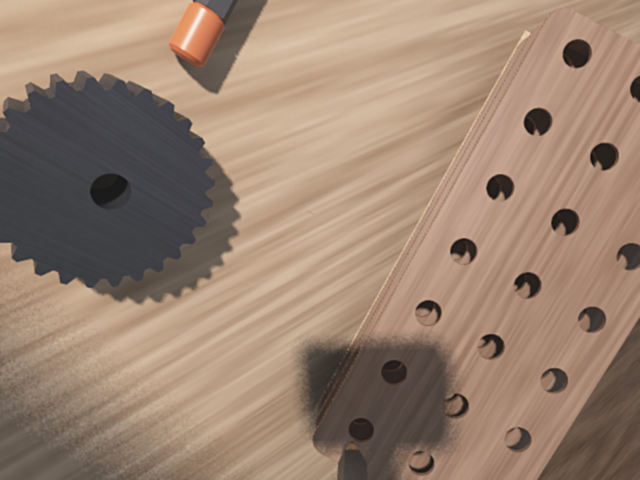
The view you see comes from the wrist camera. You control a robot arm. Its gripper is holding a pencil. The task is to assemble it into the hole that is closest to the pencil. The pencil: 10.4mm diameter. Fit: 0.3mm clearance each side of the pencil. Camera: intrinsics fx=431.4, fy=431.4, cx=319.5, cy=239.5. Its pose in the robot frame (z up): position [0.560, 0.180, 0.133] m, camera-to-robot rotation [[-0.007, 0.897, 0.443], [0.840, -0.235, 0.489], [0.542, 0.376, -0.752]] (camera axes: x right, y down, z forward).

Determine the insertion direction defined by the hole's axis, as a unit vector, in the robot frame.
[0.37, 0.56, -0.74]

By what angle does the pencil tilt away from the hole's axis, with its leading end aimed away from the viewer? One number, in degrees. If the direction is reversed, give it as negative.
8

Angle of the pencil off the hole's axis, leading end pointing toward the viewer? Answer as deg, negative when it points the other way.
-8

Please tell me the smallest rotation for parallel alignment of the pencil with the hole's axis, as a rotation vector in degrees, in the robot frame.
[-1, 7, 5]

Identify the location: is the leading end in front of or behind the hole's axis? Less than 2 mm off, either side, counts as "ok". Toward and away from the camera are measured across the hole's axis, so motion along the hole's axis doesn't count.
ok

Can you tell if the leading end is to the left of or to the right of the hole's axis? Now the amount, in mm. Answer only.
4 mm left

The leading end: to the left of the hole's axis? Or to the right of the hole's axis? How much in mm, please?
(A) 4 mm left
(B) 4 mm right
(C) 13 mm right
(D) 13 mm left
A

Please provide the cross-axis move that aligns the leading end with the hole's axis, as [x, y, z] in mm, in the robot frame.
[-0.1, 3.1, 2.3]

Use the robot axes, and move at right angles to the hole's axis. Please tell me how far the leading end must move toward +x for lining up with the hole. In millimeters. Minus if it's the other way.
0

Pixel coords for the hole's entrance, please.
(361, 430)

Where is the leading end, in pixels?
(352, 442)

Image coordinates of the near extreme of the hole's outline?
(360, 417)

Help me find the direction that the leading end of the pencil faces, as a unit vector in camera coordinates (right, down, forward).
[0.07, 0.06, 1.00]

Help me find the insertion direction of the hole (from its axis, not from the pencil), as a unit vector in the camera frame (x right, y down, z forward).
[0.07, -0.08, 0.99]

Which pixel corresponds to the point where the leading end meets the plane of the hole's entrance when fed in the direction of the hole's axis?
(352, 430)
